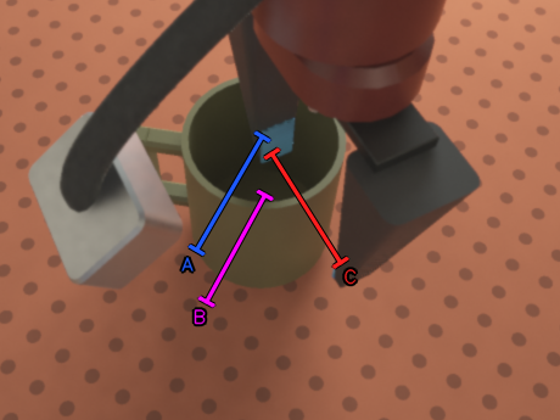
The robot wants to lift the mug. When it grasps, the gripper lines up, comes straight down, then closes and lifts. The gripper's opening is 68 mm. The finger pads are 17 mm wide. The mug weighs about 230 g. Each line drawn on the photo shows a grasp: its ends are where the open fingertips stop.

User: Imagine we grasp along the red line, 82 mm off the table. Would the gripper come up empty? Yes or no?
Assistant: No
